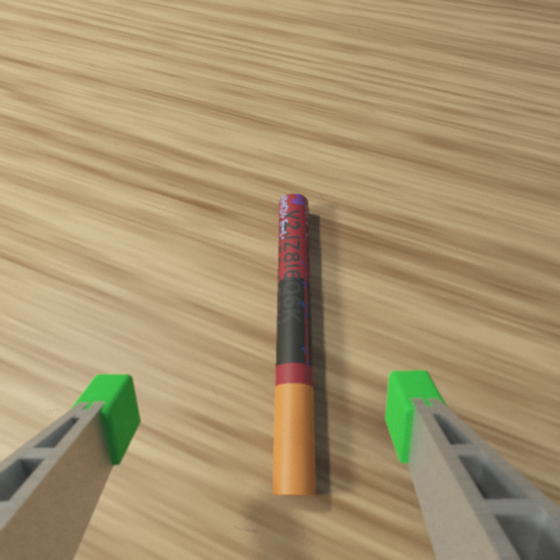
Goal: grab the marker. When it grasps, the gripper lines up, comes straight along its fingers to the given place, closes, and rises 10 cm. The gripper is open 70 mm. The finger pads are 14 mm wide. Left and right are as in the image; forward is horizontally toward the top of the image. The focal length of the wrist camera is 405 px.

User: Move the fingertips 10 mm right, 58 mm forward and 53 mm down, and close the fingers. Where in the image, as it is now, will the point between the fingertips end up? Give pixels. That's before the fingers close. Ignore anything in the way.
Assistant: [292, 296]

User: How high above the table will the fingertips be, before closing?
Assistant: 13 mm

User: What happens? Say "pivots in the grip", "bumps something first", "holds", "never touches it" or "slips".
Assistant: holds
